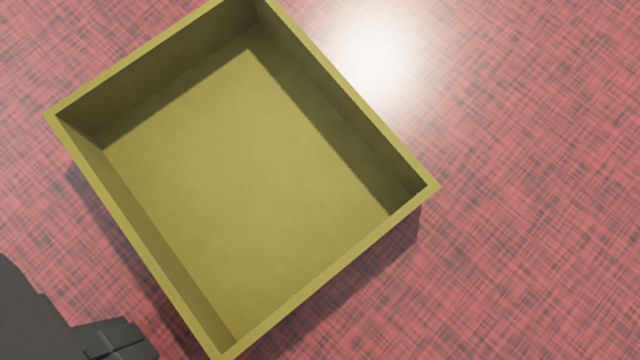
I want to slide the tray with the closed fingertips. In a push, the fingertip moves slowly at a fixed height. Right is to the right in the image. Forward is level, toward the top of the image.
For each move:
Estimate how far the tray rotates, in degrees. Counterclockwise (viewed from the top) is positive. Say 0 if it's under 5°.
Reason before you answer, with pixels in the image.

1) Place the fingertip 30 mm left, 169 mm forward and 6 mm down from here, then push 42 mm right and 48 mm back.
Center of mass: [246, 163]
Path: [112, 10] to [185, 93]
The line of the push goes through the center of mass.
That leaves almost no lever to turn it.
Answer: 0
